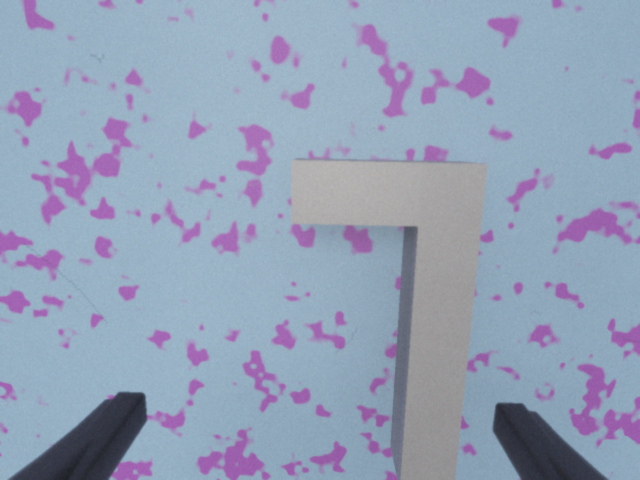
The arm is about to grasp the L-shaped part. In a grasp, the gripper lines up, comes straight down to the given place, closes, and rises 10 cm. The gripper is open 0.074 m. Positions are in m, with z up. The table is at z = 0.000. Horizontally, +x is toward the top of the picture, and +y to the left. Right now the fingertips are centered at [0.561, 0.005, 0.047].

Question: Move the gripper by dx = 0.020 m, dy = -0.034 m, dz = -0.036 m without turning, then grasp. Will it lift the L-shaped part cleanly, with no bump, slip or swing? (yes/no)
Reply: yes

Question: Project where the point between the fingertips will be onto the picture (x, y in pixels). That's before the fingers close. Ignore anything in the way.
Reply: [438, 273]
